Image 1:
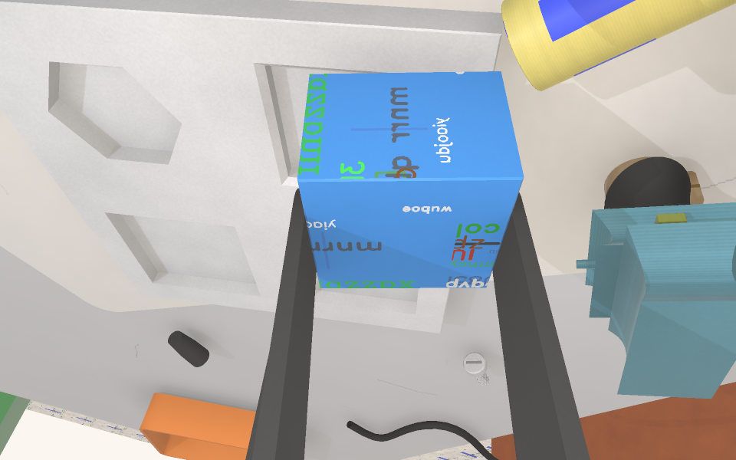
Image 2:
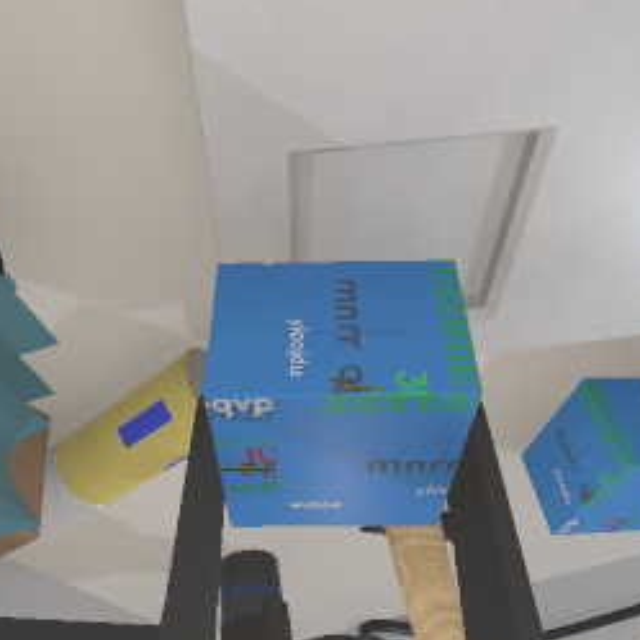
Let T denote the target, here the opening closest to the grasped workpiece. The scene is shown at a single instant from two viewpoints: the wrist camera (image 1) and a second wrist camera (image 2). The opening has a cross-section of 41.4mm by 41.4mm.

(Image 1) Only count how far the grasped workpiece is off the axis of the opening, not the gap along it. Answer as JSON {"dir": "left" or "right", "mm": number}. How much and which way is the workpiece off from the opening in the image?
{"dir": "right", "mm": 14.0}
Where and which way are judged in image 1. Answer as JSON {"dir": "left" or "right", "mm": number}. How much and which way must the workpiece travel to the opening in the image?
{"dir": "left", "mm": 14.0}
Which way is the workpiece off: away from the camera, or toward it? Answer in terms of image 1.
toward
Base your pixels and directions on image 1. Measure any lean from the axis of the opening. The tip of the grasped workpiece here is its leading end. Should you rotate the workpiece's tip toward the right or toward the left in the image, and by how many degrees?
Toward the right, 8°
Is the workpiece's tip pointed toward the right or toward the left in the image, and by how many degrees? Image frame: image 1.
Toward the left, 8°
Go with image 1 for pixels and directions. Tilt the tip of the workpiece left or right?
Right
